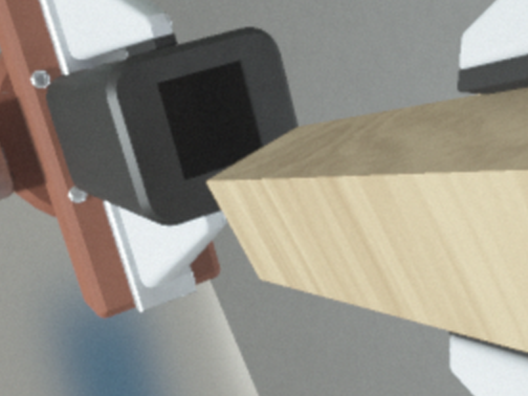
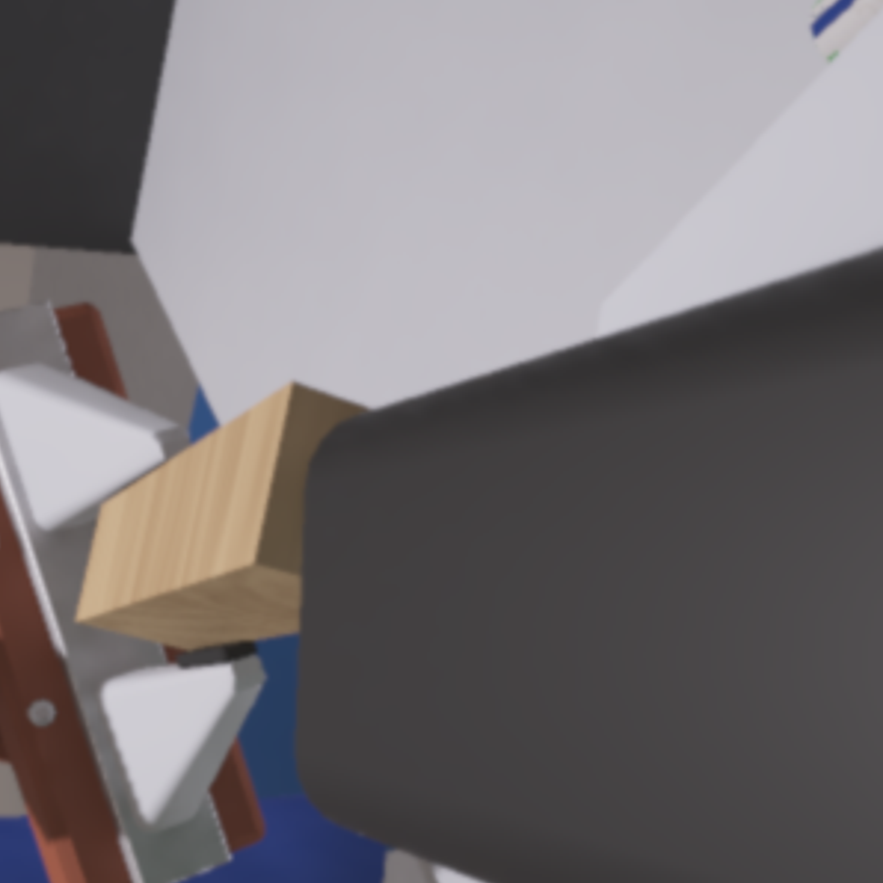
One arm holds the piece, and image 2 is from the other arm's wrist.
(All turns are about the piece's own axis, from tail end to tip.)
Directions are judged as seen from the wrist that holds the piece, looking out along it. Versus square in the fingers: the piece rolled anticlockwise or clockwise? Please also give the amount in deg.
31.2 degrees anticlockwise
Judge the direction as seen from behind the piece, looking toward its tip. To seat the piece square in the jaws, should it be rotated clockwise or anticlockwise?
clockwise
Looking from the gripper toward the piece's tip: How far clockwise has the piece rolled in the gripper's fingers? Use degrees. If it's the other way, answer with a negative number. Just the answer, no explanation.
-31.2
